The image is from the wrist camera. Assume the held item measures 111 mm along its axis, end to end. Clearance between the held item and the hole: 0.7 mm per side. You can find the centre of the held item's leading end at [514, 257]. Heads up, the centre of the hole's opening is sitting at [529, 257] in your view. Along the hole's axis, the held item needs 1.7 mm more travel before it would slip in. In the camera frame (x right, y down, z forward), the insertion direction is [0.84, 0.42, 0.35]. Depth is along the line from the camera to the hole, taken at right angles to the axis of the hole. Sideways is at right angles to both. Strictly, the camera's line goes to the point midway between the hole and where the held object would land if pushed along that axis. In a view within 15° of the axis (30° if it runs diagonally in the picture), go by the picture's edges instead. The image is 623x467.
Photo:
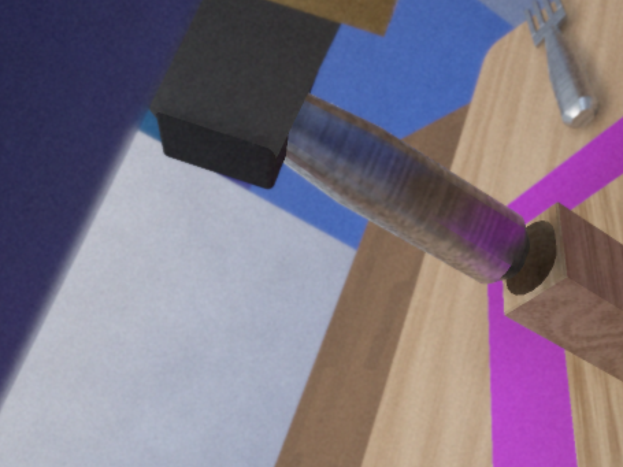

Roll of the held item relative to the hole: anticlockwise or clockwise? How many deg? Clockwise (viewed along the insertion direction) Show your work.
Across its leading end, its midline runs from [507, 278] to [522, 237]
Matched to the hole, that would run from [516, 275] to [513, 240]
So it's rolled about 31° clockwise
Answer: 31 deg clockwise

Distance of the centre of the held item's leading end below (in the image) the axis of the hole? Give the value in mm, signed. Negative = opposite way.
1.5

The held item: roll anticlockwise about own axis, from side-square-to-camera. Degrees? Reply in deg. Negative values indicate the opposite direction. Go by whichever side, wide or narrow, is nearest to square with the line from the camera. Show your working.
Across its leading end, its midline runs from [507, 278] to [522, 237]
Square to the camera, that would run from [502, 277] to [527, 237]
So it's rolled about 22° anticlockwise
Answer: 22

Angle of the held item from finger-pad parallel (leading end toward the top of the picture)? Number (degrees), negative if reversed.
1

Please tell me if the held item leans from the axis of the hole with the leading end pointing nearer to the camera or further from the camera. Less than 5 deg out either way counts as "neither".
neither

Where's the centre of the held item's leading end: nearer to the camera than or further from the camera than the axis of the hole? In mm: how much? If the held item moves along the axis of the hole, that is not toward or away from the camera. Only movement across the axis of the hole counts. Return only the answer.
1.4 mm further

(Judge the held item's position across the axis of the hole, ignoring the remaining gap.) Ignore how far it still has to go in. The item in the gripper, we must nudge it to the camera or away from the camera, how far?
To the camera, 1.4 mm.

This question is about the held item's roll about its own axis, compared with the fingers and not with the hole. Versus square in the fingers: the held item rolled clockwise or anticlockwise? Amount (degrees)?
13 deg clockwise

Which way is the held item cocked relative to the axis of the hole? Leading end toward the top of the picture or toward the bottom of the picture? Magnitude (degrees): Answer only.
0 deg

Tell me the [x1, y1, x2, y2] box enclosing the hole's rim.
[505, 220, 556, 295]

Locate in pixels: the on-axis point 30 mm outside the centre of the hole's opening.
[403, 180]

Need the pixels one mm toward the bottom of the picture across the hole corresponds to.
5.5

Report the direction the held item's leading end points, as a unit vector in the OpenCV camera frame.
[0.83, 0.42, 0.36]

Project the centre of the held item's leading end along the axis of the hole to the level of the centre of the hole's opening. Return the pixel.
[521, 261]

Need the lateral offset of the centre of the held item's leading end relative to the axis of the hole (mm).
2.1
